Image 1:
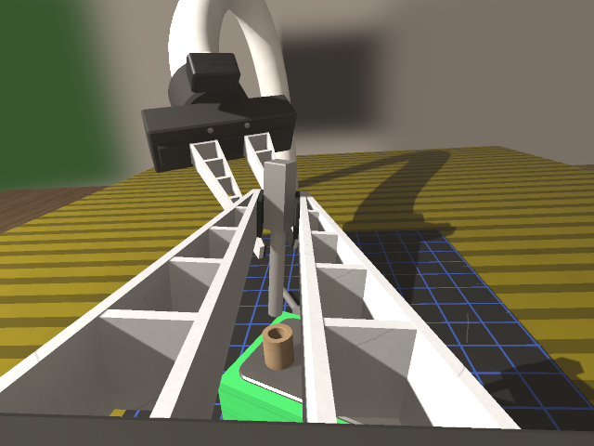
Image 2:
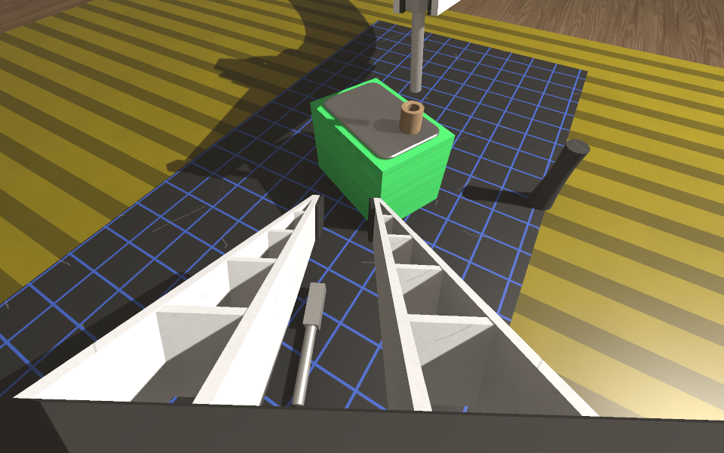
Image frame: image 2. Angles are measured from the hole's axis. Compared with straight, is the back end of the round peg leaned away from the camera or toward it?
Away from the camera

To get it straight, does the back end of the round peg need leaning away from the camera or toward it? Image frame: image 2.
Toward the camera

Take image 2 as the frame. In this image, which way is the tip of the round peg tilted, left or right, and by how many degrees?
Right, 6 degrees
